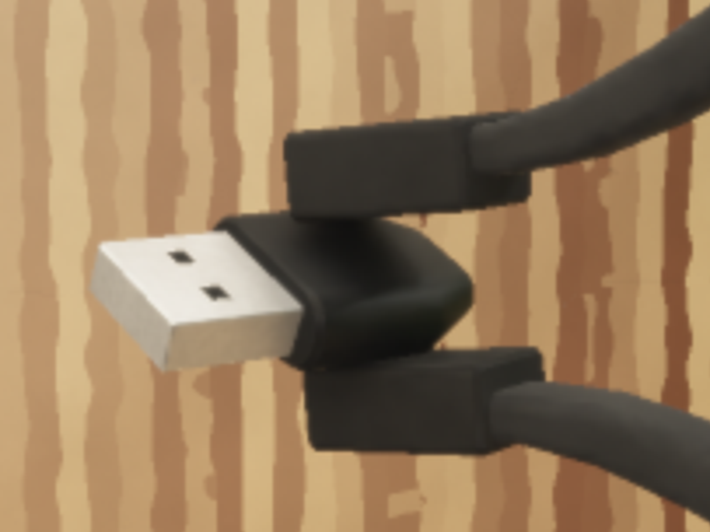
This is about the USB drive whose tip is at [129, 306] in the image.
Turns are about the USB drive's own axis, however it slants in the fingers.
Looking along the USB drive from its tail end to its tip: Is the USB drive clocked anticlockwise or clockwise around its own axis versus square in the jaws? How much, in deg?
Anticlockwise, 31°
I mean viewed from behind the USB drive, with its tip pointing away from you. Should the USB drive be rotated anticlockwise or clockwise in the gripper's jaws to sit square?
Clockwise
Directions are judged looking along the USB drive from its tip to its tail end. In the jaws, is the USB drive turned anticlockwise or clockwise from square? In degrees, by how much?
Clockwise, 31°
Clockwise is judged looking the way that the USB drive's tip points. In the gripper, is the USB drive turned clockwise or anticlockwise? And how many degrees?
Anticlockwise, 31°
